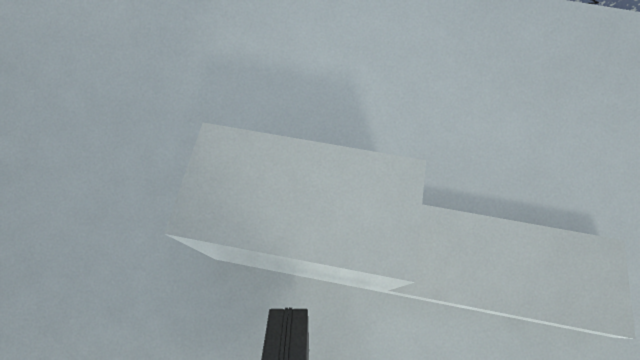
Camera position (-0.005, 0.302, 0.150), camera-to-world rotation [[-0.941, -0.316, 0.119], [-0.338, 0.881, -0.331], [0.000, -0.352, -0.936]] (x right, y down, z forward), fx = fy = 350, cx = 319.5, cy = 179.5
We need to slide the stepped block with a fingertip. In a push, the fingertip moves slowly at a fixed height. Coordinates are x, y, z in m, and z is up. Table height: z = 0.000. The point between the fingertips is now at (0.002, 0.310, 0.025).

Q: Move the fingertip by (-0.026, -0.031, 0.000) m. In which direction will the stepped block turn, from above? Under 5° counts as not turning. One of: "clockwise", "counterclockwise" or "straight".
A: counterclockwise

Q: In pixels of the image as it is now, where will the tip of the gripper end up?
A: (392, 267)
